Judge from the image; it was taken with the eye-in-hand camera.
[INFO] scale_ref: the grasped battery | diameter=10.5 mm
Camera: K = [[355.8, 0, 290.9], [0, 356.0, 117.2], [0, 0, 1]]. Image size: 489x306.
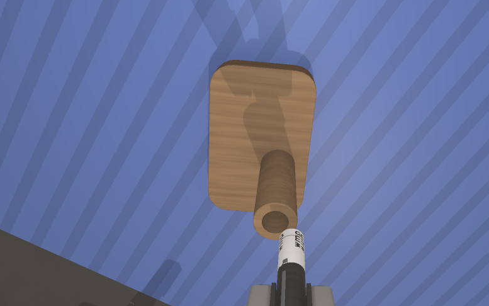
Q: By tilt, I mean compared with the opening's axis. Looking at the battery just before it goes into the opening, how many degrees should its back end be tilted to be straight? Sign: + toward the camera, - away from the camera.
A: -1.6°

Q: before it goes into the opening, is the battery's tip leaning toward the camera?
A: no

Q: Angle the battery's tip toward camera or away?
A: toward

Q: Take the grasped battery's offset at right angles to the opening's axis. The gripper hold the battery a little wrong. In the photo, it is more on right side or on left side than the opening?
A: Right side

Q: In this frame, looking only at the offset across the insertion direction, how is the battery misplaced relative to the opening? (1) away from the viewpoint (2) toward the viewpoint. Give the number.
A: 1

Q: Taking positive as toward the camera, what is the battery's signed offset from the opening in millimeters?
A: -4.5 mm

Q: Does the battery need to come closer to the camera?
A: Yes.
